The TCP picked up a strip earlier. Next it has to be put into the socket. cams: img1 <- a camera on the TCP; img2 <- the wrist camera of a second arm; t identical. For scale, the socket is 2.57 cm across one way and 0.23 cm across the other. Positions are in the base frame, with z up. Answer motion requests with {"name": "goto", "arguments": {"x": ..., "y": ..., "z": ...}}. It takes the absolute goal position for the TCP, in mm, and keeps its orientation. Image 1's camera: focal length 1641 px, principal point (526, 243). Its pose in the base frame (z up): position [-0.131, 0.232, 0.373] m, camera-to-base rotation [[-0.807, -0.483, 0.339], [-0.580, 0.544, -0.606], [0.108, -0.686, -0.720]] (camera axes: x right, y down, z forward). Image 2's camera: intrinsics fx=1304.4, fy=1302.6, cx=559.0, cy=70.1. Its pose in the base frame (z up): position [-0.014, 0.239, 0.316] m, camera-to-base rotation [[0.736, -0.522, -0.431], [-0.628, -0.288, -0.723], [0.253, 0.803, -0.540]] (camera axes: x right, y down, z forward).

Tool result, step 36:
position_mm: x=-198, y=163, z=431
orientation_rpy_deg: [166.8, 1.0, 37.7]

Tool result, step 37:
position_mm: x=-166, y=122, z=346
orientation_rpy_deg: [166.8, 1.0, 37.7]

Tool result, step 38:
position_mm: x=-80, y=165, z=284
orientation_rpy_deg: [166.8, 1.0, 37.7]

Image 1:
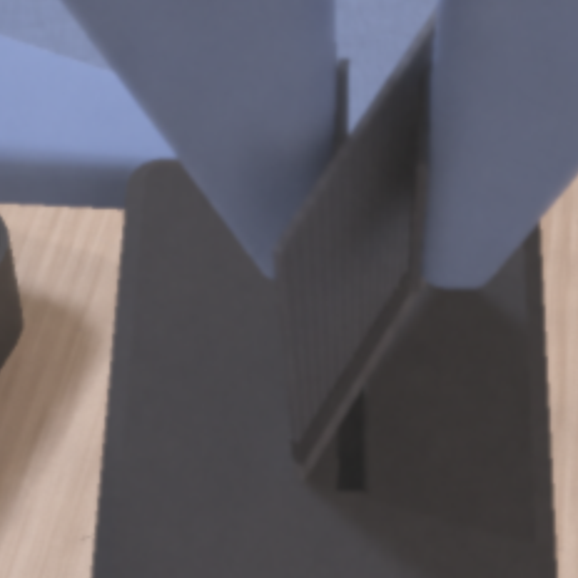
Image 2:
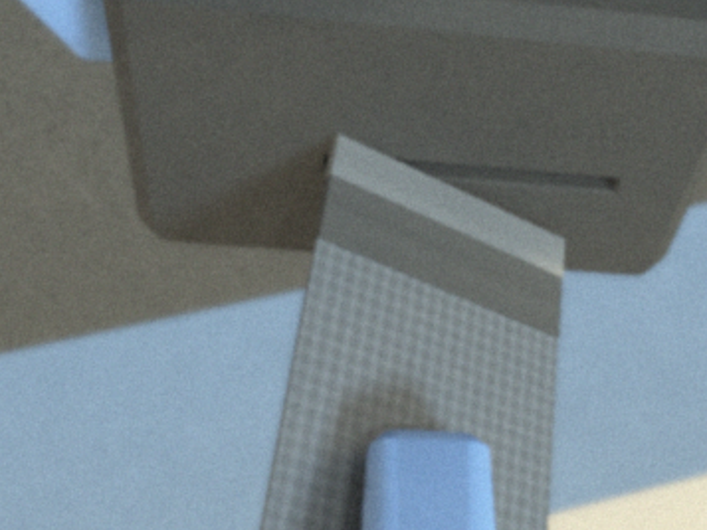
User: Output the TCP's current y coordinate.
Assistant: 165

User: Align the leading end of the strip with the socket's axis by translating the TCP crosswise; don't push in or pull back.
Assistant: {"name": "goto", "arguments": {"x": -78, "y": 165, "z": 284}}

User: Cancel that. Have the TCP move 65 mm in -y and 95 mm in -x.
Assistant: {"name": "goto", "arguments": {"x": -175, "y": 100, "z": 284}}
